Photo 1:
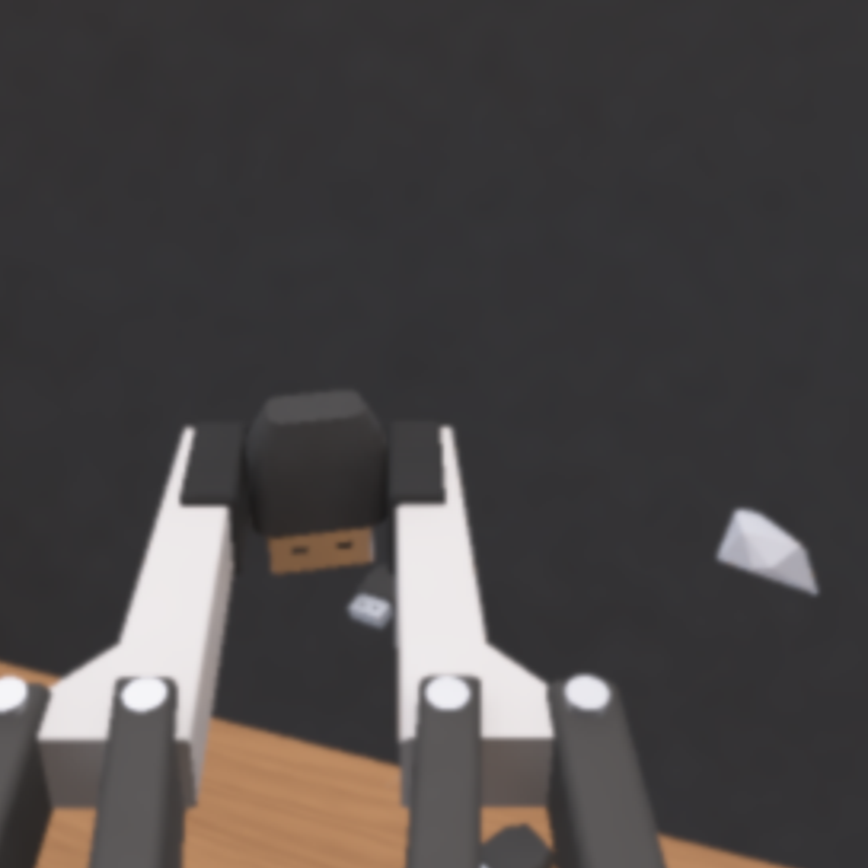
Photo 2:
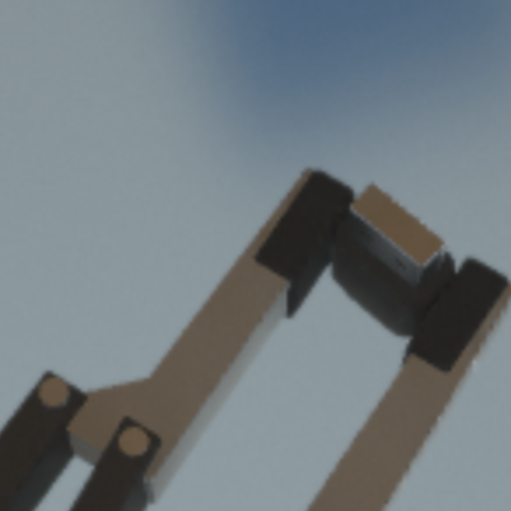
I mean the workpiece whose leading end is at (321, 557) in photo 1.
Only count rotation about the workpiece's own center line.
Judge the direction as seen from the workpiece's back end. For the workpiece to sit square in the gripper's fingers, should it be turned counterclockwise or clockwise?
clockwise
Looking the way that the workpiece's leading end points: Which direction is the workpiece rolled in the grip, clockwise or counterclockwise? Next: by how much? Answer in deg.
10° counterclockwise
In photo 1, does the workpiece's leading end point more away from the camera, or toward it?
away
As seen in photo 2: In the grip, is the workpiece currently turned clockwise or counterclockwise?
clockwise
